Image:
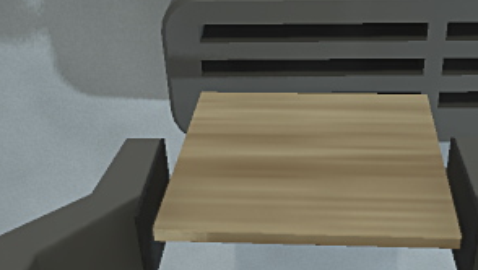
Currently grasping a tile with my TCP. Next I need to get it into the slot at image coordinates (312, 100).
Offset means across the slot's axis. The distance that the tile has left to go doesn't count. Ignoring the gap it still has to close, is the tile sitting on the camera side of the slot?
Yes

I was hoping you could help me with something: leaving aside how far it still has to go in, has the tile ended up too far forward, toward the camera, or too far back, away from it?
forward

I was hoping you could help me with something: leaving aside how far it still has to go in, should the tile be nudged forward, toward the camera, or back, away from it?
back

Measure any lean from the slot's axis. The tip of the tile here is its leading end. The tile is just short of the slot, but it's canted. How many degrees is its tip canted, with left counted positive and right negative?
-2°
